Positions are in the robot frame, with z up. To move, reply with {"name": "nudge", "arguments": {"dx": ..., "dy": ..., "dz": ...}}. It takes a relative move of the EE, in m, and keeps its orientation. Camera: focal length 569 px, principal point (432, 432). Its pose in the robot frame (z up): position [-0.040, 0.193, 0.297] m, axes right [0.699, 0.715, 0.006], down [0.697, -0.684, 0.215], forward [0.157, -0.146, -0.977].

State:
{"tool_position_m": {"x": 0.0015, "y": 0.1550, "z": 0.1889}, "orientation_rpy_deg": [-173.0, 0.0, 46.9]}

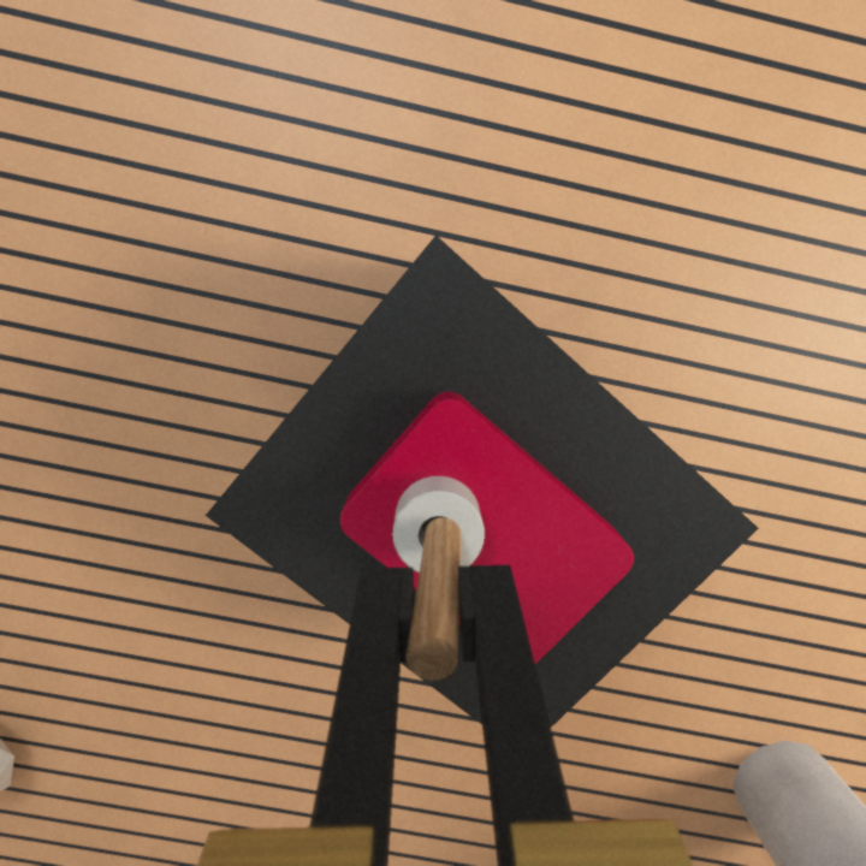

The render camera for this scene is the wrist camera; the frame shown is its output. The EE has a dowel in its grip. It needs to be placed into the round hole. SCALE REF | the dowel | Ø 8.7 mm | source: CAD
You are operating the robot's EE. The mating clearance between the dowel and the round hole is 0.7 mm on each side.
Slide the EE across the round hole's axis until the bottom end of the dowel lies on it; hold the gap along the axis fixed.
{"name": "nudge", "arguments": {"dx": -0.0003, "dy": -0.0013, "dz": 0.0000}}

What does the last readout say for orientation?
[-173.0, 0.0, 46.9]

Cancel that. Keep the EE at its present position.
{"name": "nudge", "arguments": {"dx": 0.0000, "dy": 0.0000, "dz": 0.0000}}
